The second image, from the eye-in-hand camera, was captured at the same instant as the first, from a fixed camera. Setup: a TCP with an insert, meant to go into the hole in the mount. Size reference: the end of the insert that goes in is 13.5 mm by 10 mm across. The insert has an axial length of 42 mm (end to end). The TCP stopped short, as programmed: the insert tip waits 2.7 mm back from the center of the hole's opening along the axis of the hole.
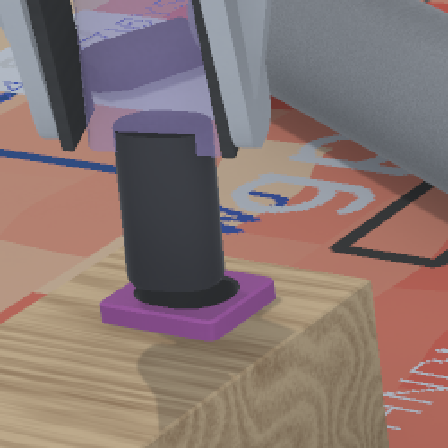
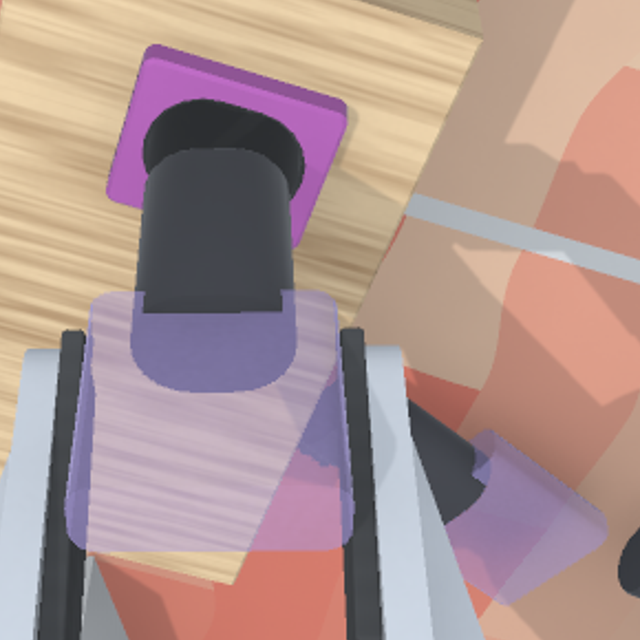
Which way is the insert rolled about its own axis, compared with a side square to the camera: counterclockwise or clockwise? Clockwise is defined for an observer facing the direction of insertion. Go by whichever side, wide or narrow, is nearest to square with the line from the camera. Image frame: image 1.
Clockwise
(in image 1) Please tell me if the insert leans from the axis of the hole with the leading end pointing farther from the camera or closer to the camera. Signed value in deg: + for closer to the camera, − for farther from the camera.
-0.9
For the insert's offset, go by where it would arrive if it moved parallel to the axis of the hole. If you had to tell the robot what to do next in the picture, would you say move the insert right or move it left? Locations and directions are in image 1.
I'd say move it right.
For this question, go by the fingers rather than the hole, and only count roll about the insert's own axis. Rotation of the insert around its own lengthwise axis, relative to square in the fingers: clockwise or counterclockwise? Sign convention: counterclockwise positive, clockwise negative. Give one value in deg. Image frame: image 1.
0.0
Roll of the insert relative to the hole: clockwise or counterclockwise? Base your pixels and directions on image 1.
Counterclockwise
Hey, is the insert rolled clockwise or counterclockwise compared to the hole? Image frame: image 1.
Counterclockwise
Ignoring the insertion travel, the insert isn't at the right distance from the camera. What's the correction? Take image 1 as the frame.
Move it farther from the camera.
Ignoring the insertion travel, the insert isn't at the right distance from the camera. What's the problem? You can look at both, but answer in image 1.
It's too close to the camera.
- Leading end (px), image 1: (176, 277)
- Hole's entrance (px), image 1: (186, 289)
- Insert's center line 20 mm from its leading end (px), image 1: (164, 142)
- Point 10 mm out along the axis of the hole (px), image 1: (177, 223)
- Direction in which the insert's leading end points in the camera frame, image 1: [0.02, 0.91, 0.40]
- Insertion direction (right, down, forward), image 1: [0.07, 0.92, 0.40]
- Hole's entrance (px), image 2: (223, 160)
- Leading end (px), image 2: (216, 193)
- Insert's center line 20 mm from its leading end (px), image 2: (213, 325)
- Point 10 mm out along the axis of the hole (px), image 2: (217, 220)
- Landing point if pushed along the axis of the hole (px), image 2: (218, 177)
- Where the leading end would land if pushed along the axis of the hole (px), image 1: (179, 295)
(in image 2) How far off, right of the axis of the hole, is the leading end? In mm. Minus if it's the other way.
0
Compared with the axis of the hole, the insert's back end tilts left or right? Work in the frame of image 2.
Right
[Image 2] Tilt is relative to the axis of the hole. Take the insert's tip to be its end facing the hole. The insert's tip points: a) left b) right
a
